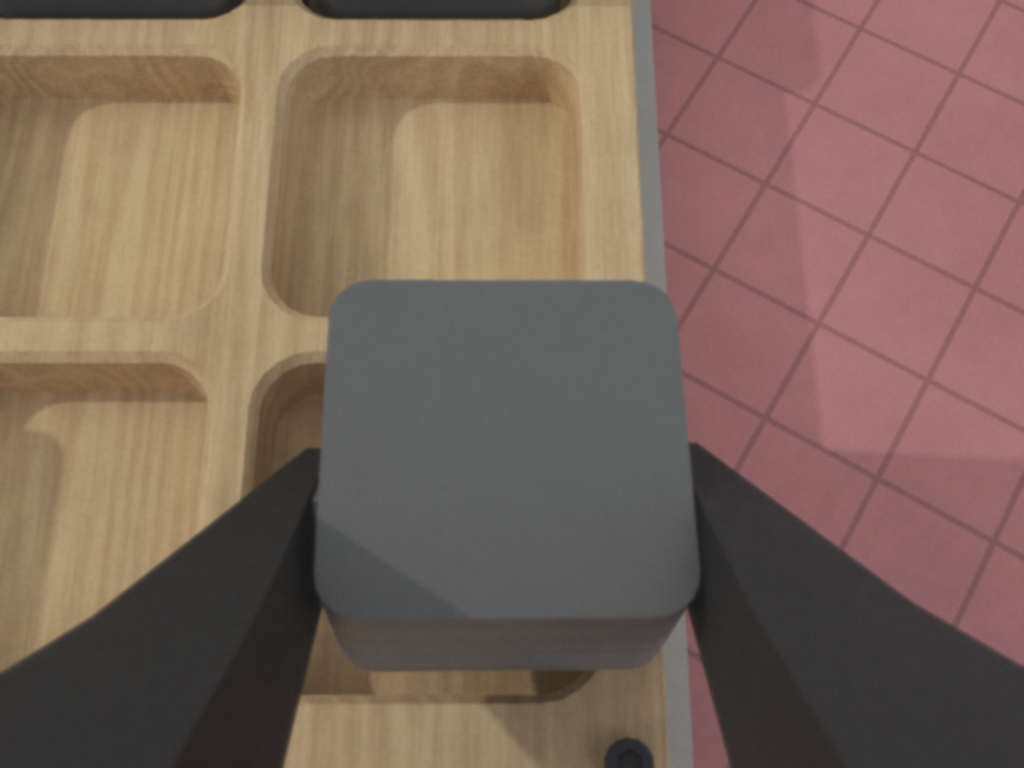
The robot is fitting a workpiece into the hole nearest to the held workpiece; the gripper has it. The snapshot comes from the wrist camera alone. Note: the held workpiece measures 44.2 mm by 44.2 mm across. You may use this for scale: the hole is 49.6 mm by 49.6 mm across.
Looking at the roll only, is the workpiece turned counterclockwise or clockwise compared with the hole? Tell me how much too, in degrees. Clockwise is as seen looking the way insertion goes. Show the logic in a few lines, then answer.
Across its lower end, its midline runs from [342, 513] to [656, 512]
Matched to the hole, that would run from [342, 511] to [656, 514]
So it's rolled about 1° counterclockwise
=> counterclockwise, 1°
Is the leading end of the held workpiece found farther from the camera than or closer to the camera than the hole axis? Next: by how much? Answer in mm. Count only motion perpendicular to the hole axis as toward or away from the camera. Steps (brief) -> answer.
Lower end at [500, 512], hole at [420, 517]
Gap along the axis ≈ 4.0 mm
Pushed straight in, it lands at [500, 520]
Its miss has a component of 14.6 px closer to the camera
Scale that way ≈ 6.71 px/mm
Offset = 14.6 / 6.71 = 2.2 mm
=> closer, 2.2 mm
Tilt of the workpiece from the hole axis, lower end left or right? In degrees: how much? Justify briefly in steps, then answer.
Lower end at [500, 512]
20 mm back along its center line: [504, 459]
If it were straight, that would be at [499, 467]
The difference has a component of 6.3 px right
At about 7.97 px/mm, that's 6.3 / 7.97 = 0.8 mm
Its upper end leans asin(0.8 / 20) = 2° that way, so its lower end points left
=> left, 2°
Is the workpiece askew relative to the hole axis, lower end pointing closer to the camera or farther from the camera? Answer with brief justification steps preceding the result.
If it were straight, the workpiece would be seen about 16° from end-on
It's seen about 20° from end-on
Its upper end leans 20 - 16 = 4° farther from the camera, so its lower end points closer to the camera
=> closer
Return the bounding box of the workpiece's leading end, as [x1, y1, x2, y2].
[335, 372, 668, 672]
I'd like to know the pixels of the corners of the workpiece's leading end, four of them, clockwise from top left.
[349, 372], [646, 372], [668, 669], [335, 672]
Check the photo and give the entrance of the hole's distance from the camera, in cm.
17.3 cm
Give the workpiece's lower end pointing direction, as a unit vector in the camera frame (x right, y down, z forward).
[-0.03, 0.44, 0.90]
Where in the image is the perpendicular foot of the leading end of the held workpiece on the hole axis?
[418, 509]
